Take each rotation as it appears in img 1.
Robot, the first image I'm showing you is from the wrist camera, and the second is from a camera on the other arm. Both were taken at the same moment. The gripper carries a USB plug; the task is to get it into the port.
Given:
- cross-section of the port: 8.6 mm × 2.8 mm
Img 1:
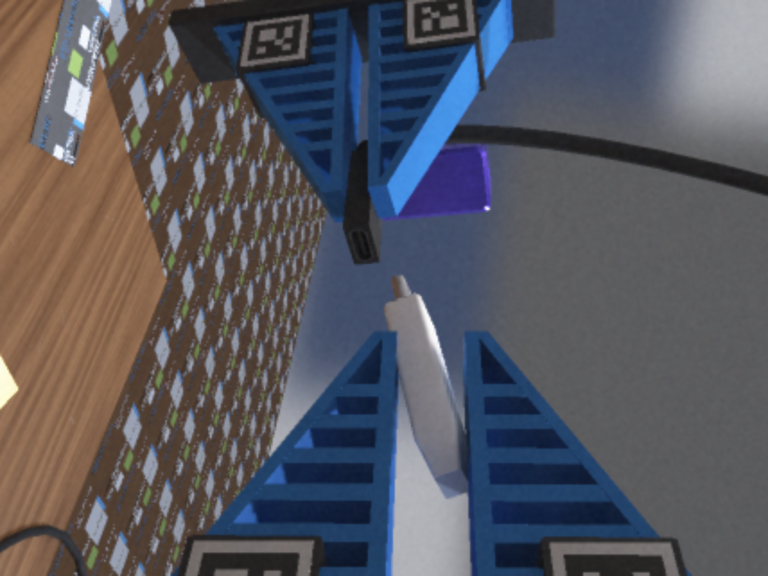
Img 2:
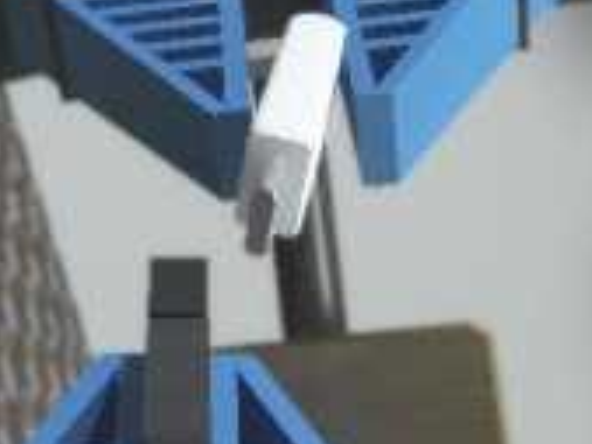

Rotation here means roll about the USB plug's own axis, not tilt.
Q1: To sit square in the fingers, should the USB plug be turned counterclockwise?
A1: no
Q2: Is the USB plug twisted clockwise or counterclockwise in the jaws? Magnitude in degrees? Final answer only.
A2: counterclockwise, 14.9°
